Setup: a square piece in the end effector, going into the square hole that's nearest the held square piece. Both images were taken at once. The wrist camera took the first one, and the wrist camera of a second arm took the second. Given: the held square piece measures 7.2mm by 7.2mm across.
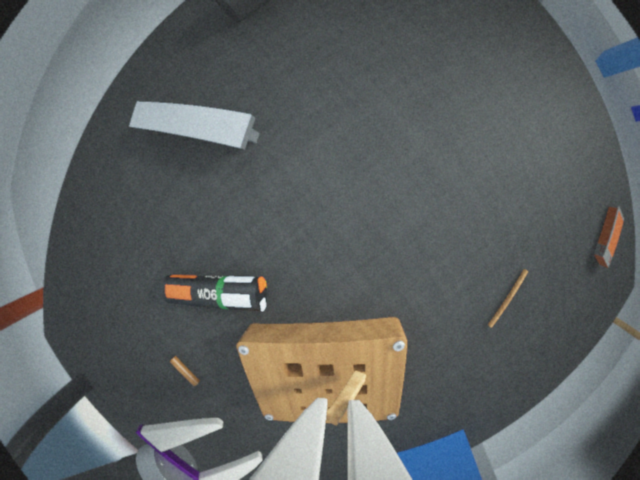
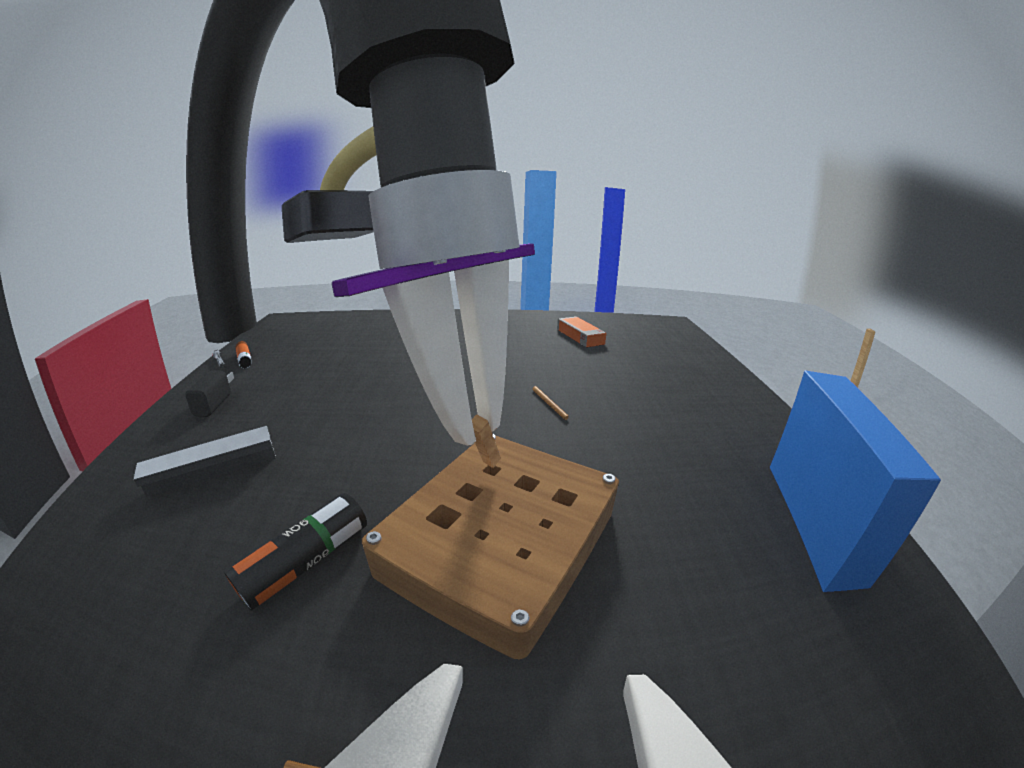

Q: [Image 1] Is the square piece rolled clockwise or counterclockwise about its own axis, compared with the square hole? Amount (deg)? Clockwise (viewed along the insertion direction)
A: 8 deg clockwise
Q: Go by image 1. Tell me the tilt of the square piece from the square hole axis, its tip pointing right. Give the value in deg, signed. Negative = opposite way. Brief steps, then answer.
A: Tip at [359, 376]
30 mm back along its center line: [335, 413]
If it were straight, that would be at [361, 415]
The difference has a component of 26.8 px left
At about 2.0 px/mm, that's 26.8 / 2.0 = 13.4 mm
Its rear end leans asin(13.4 / 30) = 27° that way, so its tip points right
=> 27
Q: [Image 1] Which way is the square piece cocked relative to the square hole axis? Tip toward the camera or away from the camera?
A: Toward
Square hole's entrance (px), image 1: [359, 368]
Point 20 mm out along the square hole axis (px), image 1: [360, 392]
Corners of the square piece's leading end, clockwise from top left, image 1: [354, 370], [365, 374], [364, 381], [353, 377]
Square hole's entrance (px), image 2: [491, 469]
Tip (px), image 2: [491, 459]
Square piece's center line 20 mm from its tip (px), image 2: [484, 439]
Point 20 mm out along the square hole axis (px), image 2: [492, 438]
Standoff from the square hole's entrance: 6.7 mm
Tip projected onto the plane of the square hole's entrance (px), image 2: [491, 469]
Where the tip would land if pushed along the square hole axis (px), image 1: [359, 368]
